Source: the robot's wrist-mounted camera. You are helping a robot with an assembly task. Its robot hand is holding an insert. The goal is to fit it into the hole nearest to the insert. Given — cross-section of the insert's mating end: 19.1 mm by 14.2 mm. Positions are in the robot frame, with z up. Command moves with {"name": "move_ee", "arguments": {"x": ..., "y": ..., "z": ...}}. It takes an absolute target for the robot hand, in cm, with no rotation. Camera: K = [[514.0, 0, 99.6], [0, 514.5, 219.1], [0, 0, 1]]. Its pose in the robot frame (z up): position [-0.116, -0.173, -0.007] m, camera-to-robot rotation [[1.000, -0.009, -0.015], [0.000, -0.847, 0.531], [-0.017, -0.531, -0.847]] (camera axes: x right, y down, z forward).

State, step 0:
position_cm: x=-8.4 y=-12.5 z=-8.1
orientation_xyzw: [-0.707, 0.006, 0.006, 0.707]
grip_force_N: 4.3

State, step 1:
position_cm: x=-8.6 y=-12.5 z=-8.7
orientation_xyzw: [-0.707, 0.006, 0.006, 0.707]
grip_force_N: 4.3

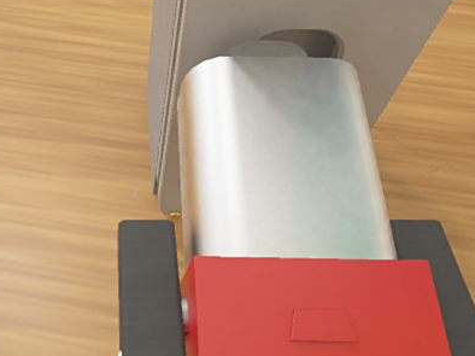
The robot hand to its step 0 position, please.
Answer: {"name": "move_ee", "arguments": {"x": -8.4, "y": -12.5, "z": -8.1}}
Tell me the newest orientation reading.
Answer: [-0.707, 0.006, 0.006, 0.707]
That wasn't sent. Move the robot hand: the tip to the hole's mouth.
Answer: {"name": "move_ee", "arguments": {"x": -7.9, "y": -12.3, "z": -8.8}}
